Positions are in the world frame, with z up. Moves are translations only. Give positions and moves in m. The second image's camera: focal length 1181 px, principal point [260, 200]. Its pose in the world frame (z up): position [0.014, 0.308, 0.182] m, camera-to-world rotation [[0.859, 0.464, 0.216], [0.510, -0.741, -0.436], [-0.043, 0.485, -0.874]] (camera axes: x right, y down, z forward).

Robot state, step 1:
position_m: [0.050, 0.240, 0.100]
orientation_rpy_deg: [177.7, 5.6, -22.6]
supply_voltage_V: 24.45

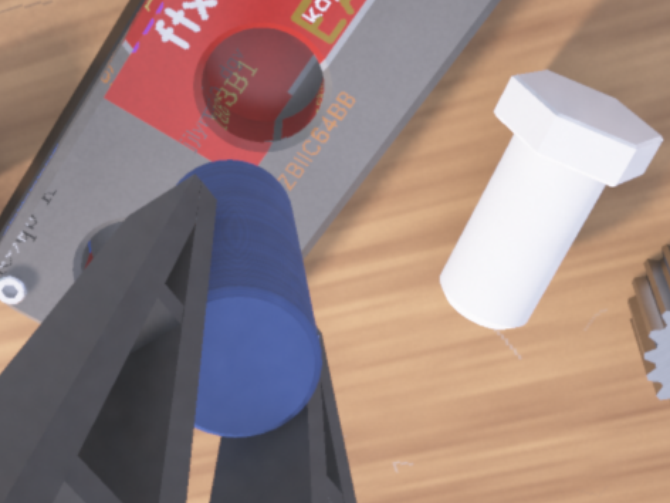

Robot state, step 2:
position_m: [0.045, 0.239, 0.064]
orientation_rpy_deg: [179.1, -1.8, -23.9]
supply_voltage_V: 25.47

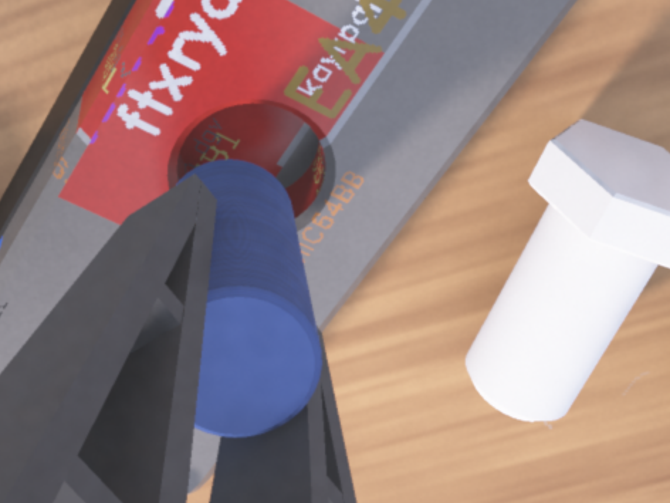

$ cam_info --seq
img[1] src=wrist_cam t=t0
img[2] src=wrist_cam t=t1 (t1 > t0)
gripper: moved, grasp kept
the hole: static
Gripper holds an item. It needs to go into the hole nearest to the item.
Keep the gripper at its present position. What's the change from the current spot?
[0.000, 0.000, 0.000]
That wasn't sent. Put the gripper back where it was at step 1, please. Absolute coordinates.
[0.050, 0.240, 0.100]
